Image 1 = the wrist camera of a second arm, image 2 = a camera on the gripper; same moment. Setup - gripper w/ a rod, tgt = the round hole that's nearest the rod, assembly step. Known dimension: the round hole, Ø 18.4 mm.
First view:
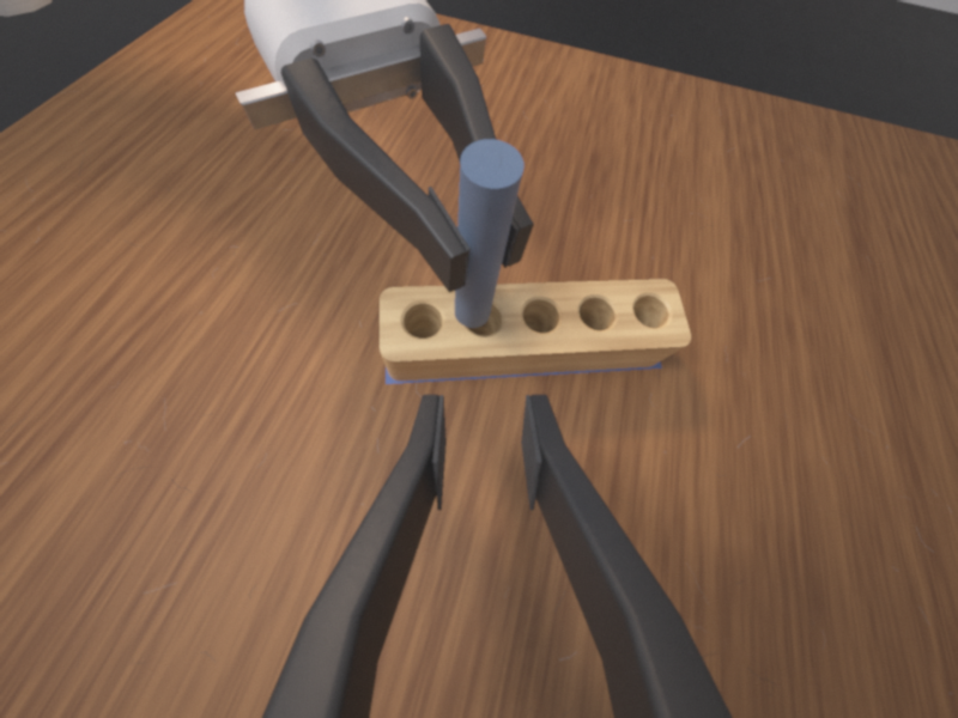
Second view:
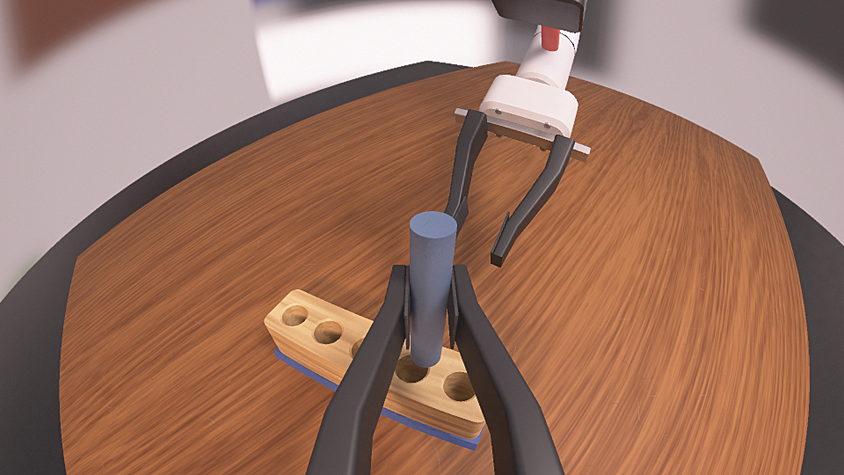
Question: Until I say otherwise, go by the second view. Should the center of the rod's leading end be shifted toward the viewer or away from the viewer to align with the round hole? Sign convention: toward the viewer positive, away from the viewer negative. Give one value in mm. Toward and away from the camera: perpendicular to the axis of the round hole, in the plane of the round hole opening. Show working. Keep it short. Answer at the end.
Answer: The second view: tip at (425, 354), round hole at (411, 367)
The first view: tip at (472, 311), round hole at (483, 317)
Let g be the gap along the axis, d the offset away from the second view's camera, and s the offset to the right in the second view
s ≈ 7.7 mm
In the second view it looks 6.5 mm out along the axis: 0.5 g + 0.87 d - 0.04 s = 6.5
In the first view it looks 1.2 mm out along the axis: 0.45 g - 0.65 d - 0.62 s = 1.2
Solving: g = 13.4 mm, d = 0.1 mm
Answer: 0.1
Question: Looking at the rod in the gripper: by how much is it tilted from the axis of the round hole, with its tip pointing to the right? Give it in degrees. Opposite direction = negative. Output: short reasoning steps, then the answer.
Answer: Tip at (425, 354)
50 mm back along its center line: (429, 289)
If it were straight, that would be at (427, 287)
The difference has a component of 2.5 px to the right
At about 2.5 px/mm, that's 2.5 / 2.5 = 1.0 mm
Its back end leans asin(1.0 / 50) = 1° that way, so its tip points to the left
Answer: -1
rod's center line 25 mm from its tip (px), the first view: (476, 282)
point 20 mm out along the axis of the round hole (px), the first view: (488, 297)
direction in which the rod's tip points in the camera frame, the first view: [-0.07, 0.34, 0.94]
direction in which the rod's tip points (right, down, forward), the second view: [-0.02, 0.80, 0.60]
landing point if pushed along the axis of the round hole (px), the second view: (425, 367)
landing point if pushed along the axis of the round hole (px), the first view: (469, 324)
